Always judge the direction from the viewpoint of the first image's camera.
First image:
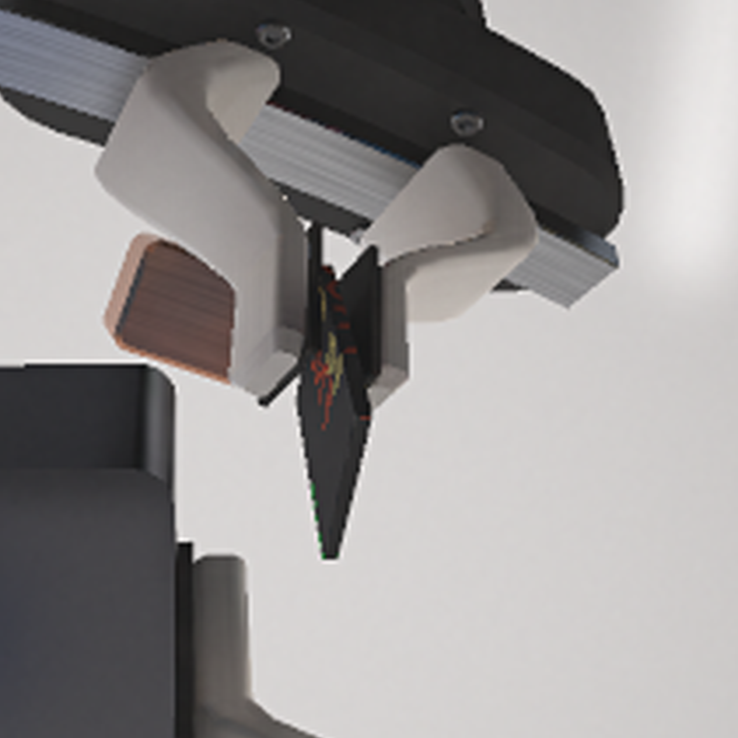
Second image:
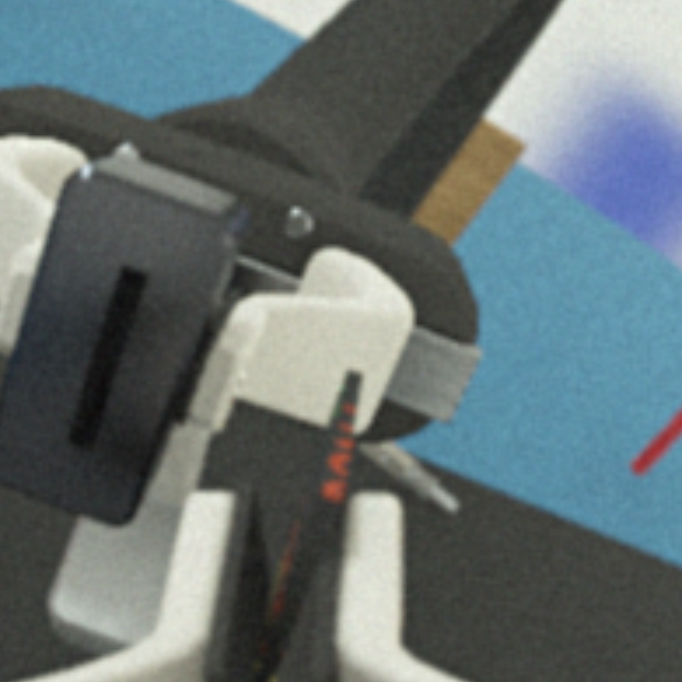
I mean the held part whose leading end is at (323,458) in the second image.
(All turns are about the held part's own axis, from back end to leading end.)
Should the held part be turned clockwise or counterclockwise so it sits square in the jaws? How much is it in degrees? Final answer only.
20° clockwise
